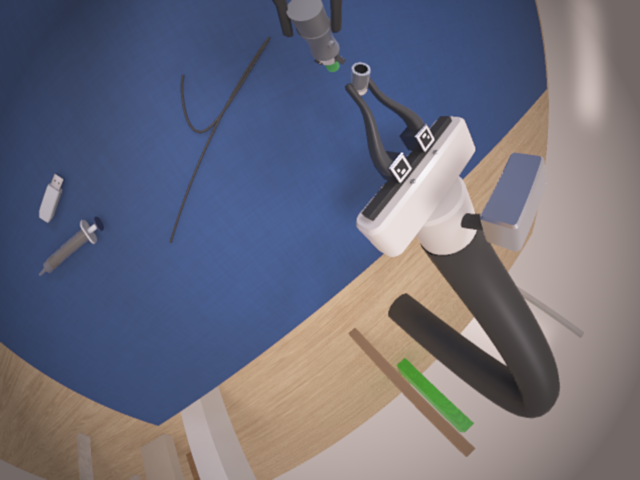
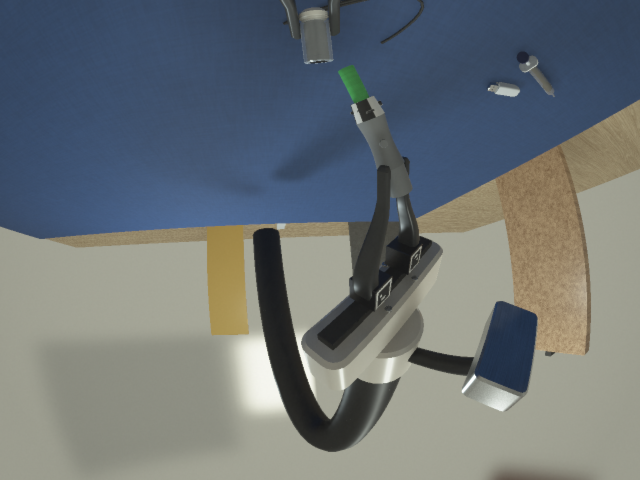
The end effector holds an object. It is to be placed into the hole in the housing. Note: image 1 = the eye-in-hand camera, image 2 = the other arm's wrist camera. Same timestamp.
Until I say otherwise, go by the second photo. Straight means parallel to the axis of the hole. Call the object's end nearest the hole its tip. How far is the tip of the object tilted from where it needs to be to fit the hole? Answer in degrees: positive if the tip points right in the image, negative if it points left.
-21.1°
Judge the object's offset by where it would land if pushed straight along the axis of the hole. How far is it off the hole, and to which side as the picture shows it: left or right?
11.2 mm to the right
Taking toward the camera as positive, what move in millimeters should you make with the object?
13.2 mm
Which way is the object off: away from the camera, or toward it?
away
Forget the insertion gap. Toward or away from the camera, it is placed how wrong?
Too far away from the camera
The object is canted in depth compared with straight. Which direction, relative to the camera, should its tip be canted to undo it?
Toward the camera
